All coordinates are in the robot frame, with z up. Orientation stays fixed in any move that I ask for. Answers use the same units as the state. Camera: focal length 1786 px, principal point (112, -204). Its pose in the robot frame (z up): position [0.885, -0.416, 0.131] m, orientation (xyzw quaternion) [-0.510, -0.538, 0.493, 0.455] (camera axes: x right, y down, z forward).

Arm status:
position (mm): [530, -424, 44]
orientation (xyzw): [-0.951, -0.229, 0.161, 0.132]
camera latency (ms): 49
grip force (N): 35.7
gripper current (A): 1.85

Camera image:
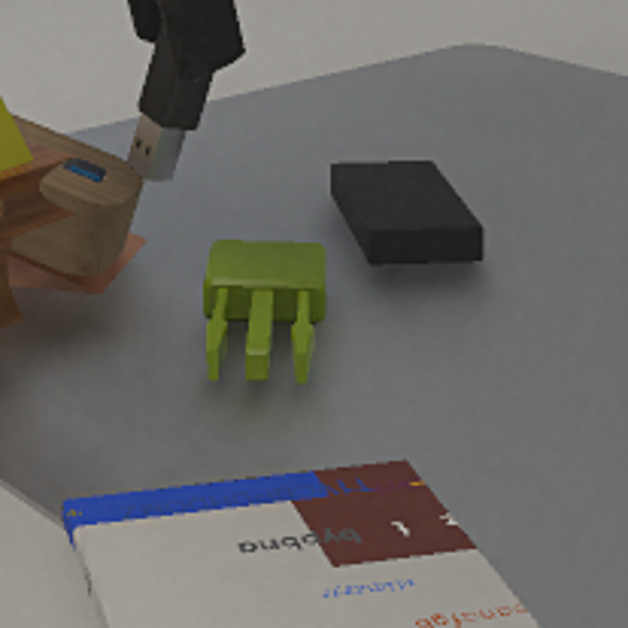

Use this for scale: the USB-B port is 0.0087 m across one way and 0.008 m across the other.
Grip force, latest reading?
35.7 N
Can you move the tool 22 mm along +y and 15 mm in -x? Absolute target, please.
[515, -402, 44]
